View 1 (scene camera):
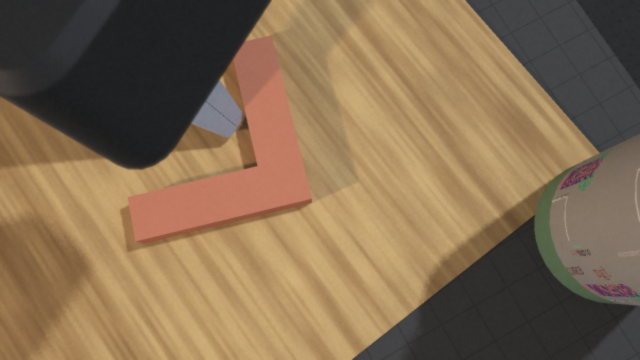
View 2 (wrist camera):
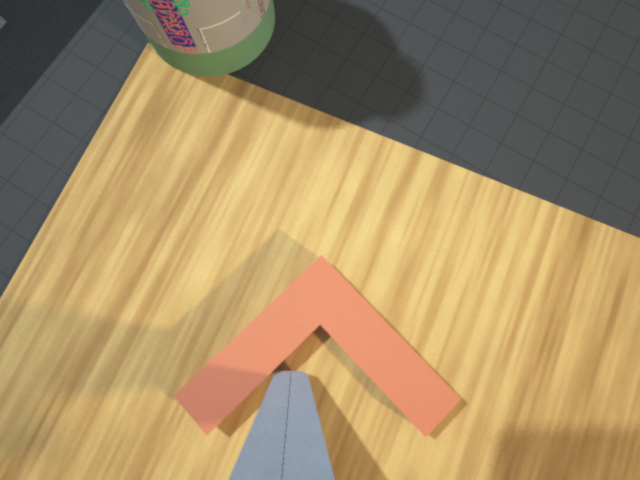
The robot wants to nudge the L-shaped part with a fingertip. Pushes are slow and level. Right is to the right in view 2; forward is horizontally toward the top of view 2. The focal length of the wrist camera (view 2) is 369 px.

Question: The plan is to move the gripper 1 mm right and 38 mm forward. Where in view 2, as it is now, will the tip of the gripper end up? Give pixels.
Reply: (295, 273)

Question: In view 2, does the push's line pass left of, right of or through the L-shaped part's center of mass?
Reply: Left of it

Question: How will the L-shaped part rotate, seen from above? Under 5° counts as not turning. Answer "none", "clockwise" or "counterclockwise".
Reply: clockwise

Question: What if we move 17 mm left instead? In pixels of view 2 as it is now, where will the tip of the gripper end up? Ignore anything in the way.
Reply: (246, 374)
